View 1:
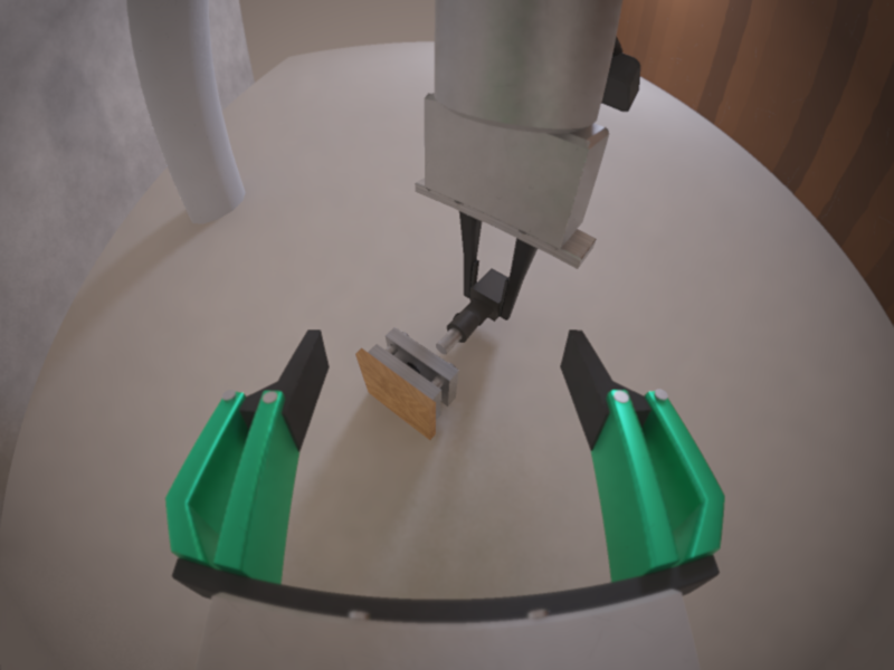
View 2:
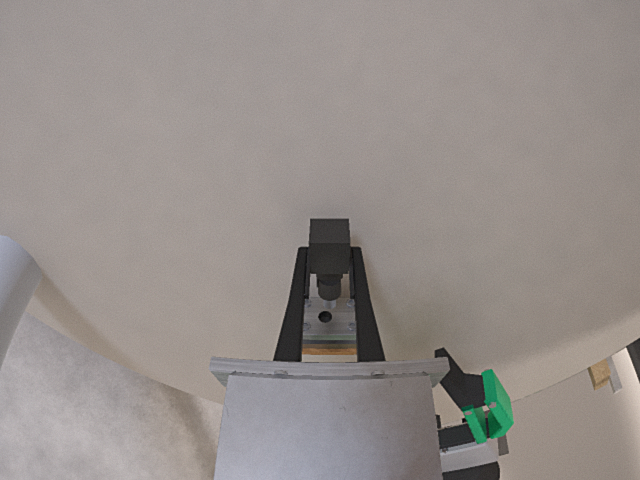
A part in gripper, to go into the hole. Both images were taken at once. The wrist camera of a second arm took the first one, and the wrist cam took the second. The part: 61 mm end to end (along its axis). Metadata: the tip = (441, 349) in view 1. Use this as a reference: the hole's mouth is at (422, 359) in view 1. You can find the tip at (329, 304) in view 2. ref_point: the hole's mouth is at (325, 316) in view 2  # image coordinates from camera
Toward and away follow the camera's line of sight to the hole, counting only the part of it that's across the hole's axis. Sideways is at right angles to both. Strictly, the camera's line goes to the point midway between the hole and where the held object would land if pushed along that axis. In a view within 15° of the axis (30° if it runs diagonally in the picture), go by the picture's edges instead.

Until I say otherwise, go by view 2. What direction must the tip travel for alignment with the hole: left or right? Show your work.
Tip at (329, 304), hole at (325, 316)
Gap along the axis ≈ 11.6 mm
Pushed straight in, it lands at (329, 314)
Its miss has a component of 4.4 px right
Scale that way ≈ 1.58 px/mm
Offset = 4.4 / 1.58 = 2.8 mm
=> Left
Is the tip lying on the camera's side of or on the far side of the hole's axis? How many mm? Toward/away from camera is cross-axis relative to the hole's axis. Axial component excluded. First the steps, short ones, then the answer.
View 2: tip at (329, 304), hole at (325, 316)
View 1: tip at (441, 349), hole at (422, 359)
Let g be the gap along the axis, d the offset away from view 2's camera, and s the offset to the right in view 2
s ≈ 2.8 mm
In view 2 it looks 7.7 mm out along the axis: 0.52 g + 0.86 d - 0.01 s = 7.7
In view 1 it looks 10.3 mm out along the axis: 0.92 g - 0.37 d + 0.15 s = 10.3
Solving: g = 11.5 mm, d = 2.0 mm
=> 2.0 mm to the far side
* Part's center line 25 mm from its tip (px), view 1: (468, 320)
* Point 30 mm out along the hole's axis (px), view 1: (458, 322)
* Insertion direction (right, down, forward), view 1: [-0.62, 0.64, -0.46]
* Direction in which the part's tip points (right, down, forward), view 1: [-0.62, 0.64, -0.46]
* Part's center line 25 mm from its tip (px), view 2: (329, 278)
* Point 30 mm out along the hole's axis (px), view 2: (324, 288)
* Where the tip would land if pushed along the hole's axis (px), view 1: (427, 364)
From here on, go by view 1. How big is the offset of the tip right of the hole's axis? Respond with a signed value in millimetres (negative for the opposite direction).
3.3
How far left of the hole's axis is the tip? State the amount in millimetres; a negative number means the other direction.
-3.3
